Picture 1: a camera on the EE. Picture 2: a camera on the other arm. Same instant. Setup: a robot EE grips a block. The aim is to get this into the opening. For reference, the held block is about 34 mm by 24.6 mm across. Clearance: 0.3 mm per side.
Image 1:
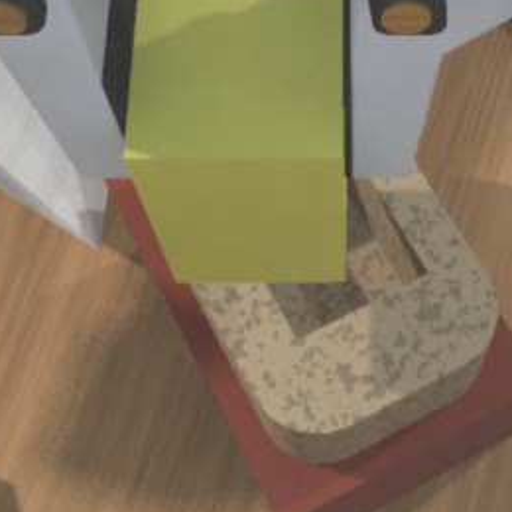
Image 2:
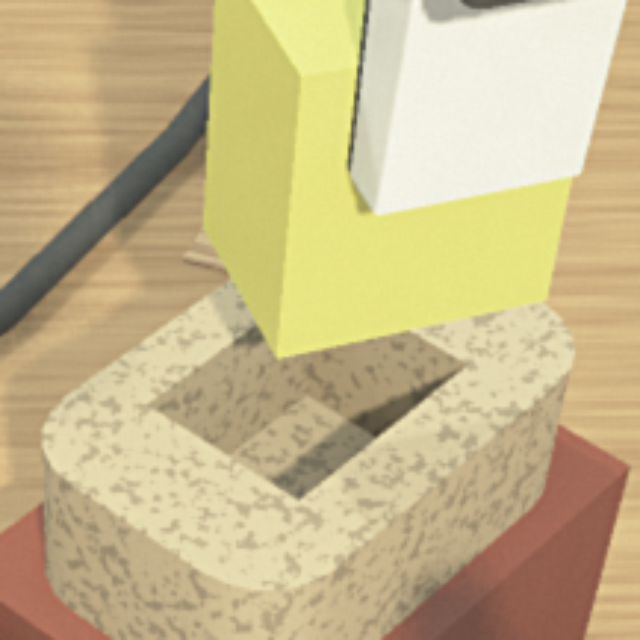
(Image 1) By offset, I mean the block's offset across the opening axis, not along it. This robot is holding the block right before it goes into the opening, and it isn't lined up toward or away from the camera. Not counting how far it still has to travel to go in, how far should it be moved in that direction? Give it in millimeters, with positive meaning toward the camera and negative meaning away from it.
-2 mm
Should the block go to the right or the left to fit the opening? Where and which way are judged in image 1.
It should go to the right.
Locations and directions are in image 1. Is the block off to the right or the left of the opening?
It's off to the left.
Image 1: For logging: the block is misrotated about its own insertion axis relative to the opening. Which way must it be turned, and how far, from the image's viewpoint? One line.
counterclockwise 29 degrees
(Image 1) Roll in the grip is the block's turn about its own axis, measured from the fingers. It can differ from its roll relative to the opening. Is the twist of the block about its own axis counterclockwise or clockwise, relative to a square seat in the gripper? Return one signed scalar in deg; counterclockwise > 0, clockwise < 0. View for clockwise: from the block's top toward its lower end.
0
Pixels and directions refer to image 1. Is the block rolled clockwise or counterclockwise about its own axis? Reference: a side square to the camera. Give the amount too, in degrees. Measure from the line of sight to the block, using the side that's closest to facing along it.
10° clockwise
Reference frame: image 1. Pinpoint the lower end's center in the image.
[264, 177]
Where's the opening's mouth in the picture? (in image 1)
[315, 224]
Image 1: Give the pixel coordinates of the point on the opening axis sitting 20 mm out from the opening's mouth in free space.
[310, 169]
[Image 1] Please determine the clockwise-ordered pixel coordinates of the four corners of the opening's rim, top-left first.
[206, 177], [332, 117], [428, 272], [297, 340]
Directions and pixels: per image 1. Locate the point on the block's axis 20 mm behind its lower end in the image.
[252, 107]
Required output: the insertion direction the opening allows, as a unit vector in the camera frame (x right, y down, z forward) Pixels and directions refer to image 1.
[0.00, 0.36, 0.93]
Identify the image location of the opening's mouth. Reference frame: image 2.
[309, 384]
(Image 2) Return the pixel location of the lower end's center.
[372, 264]
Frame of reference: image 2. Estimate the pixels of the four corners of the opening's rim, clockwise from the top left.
[146, 404], [319, 278], [468, 365], [298, 501]
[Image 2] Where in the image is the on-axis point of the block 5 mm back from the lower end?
[377, 229]
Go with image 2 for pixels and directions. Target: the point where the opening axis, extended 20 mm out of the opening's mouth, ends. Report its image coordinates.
[322, 259]
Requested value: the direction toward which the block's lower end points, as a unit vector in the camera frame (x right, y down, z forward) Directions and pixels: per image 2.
[-0.03, 0.61, 0.79]
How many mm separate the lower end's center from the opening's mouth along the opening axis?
24 mm
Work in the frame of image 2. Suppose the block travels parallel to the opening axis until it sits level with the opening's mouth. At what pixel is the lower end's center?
[353, 413]
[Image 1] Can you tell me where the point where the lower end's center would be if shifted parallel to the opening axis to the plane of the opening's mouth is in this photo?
[275, 241]
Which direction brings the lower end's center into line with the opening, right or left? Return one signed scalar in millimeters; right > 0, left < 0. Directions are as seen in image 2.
-6
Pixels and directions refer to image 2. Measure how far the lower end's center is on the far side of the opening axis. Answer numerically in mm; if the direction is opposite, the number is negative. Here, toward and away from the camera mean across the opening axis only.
-5
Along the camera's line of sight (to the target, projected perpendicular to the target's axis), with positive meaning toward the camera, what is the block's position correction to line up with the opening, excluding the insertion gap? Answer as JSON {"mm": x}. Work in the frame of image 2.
{"mm": -5}
